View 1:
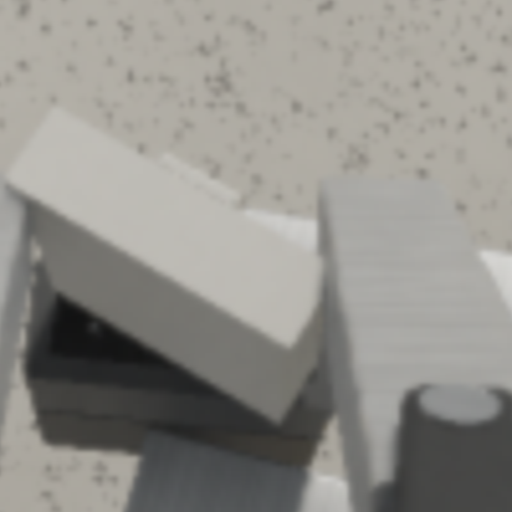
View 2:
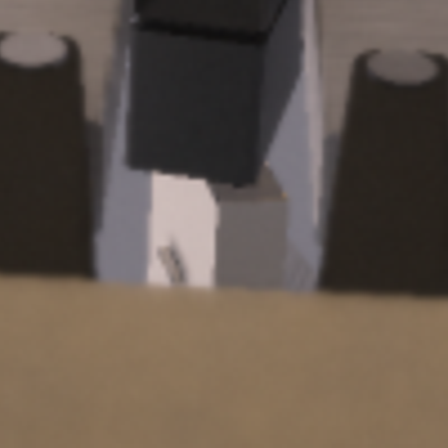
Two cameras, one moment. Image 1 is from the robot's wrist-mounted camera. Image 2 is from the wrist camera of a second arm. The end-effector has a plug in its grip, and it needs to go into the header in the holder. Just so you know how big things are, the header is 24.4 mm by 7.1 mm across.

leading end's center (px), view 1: [183, 325]
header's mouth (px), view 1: [184, 331]
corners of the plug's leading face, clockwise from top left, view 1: [92, 229], [317, 361], [278, 424], [53, 289]
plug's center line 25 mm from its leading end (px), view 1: [171, 242]
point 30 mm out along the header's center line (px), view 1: [190, 232]
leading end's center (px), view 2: [218, 138]
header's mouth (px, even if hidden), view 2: [219, 113]
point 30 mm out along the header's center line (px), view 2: [200, 390]
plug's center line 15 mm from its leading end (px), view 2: [211, 274]
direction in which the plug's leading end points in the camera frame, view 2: [0.04, -0.95, -0.32]
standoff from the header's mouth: 2.5 mm
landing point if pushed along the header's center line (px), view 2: [220, 113]
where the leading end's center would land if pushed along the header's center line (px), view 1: [183, 332]

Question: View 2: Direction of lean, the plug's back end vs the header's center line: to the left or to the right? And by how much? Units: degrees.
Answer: right, 1°

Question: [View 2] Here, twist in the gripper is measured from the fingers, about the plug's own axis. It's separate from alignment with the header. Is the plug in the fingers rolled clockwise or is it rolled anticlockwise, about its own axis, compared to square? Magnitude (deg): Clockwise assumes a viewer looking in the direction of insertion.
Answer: clockwise, 31°

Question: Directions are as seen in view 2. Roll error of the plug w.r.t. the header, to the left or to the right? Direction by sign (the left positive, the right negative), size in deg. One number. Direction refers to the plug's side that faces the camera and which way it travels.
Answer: -26

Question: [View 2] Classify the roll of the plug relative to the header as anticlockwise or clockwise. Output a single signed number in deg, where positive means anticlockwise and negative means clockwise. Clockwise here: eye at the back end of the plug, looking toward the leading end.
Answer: -26

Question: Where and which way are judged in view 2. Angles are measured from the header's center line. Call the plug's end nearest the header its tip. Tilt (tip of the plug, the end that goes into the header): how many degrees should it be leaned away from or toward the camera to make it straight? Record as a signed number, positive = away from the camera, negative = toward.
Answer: 3°

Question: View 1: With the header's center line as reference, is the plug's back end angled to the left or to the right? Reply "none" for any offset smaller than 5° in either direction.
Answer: none

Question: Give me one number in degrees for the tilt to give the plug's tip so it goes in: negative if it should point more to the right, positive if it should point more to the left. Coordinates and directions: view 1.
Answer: +3°
